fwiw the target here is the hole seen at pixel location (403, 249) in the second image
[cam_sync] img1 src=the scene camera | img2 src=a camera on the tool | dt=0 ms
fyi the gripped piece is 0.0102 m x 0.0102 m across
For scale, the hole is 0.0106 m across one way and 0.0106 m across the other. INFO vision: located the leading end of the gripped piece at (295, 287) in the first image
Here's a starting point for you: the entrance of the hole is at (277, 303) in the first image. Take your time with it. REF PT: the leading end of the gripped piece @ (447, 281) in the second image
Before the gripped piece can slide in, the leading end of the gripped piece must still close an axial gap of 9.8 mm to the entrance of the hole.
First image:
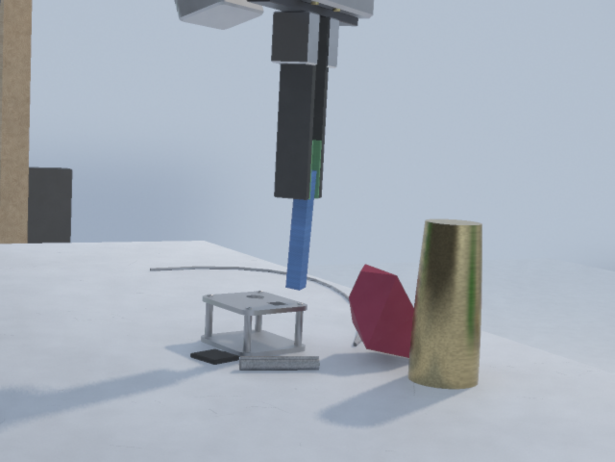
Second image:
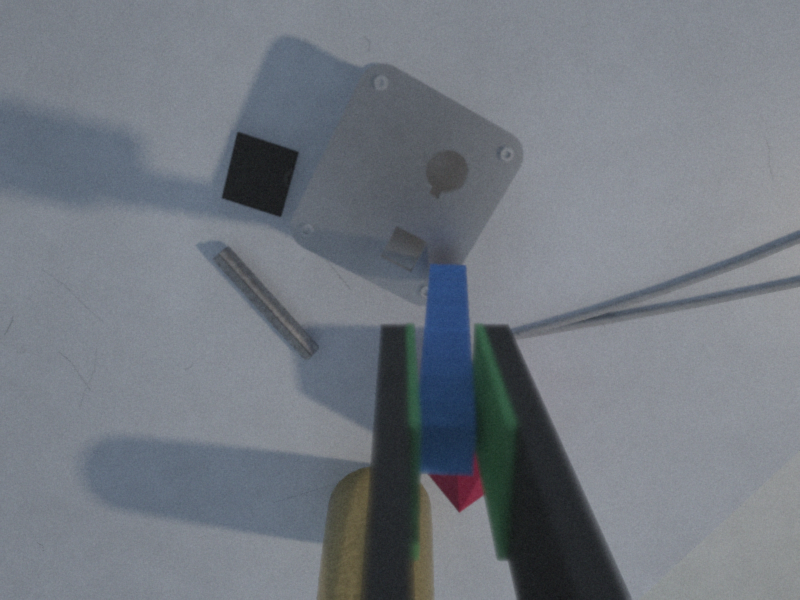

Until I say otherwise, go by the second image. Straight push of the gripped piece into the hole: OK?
No. Tilt the gripped piece's back end 5 degrees right and 4 degrees closer to the camera, pivoting on its tip. Twist it 28 degrees clockwise, as seen from its back end. Move the gripped piece 11 mm left and 9 mm closer to the camera. Then slide it straight in.
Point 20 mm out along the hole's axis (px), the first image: (278, 273)
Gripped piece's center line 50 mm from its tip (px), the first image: (302, 213)
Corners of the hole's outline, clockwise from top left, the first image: (266, 302), (279, 301), (288, 304), (275, 305)
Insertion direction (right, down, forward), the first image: [-0.05, 0.99, 0.11]
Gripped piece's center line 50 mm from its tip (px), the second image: (446, 368)
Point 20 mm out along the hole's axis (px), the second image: (404, 268)
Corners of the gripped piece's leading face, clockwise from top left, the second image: (430, 264), (466, 264), (464, 297), (429, 296)
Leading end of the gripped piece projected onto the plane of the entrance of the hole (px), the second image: (445, 271)
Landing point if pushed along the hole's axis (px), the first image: (295, 302)
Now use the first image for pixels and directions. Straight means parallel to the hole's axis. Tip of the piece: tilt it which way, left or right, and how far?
2° to the right
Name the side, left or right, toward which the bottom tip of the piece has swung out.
left
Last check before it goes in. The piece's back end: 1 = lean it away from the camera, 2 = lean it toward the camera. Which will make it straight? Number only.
1
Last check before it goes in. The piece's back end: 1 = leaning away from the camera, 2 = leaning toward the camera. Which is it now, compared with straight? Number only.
2
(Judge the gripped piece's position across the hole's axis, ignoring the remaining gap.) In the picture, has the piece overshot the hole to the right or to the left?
It has overshot to the right.
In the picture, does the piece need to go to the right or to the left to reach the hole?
It needs to go to the left.
